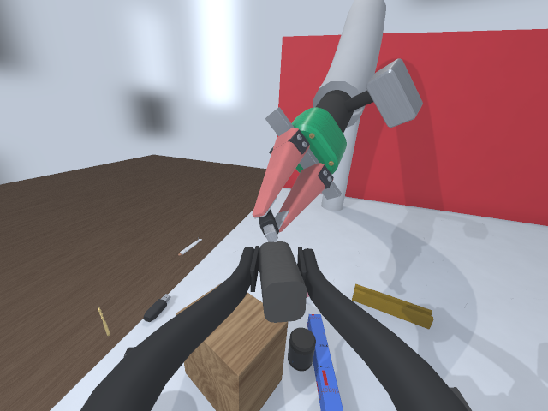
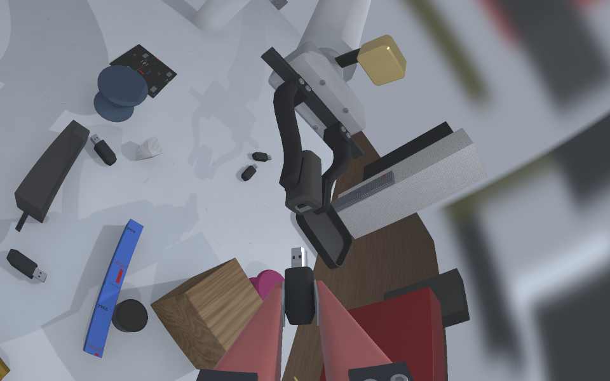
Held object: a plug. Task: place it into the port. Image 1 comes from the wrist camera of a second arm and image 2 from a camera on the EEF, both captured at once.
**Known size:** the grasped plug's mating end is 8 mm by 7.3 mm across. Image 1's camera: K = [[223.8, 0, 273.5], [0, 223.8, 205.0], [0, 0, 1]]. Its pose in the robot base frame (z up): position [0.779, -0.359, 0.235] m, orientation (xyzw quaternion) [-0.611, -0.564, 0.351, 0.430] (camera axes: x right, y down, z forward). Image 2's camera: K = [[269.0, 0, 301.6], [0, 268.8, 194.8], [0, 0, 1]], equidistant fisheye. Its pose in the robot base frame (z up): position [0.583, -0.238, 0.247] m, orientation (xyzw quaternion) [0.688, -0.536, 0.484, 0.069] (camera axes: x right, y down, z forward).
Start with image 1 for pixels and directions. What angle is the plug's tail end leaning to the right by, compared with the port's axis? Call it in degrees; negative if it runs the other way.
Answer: -0.6

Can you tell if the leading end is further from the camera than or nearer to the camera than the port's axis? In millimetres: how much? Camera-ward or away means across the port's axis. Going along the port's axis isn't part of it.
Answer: further, 1 mm

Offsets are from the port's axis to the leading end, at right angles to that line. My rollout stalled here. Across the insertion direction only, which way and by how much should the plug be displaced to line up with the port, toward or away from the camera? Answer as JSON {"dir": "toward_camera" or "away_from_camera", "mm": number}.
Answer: {"dir": "toward_camera", "mm": 1}

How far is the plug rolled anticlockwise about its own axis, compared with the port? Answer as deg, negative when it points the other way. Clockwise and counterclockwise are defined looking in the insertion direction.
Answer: -24.6

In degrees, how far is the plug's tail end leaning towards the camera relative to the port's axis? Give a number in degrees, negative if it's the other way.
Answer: +3.4

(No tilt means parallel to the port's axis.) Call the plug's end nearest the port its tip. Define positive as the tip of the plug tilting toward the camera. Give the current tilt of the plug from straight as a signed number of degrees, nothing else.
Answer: -3.4
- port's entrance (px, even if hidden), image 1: [275, 256]
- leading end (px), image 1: [272, 237]
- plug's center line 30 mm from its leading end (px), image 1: [267, 219]
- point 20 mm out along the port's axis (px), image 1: [271, 240]
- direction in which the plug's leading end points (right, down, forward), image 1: [0.14, 0.35, -0.92]
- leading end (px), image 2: [298, 249]
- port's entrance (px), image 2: [302, 207]
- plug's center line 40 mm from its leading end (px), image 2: [300, 321]
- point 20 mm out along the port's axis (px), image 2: [301, 238]
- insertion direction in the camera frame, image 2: [0.02, -0.84, 0.54]
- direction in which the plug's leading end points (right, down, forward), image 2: [-0.03, -0.83, 0.56]
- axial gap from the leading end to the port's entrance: 27 mm
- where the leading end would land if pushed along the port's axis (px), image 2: [299, 207]
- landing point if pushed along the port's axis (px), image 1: [277, 258]

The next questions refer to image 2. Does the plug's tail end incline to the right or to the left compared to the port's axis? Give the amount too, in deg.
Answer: right, 3.3 deg

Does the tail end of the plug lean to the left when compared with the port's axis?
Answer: no
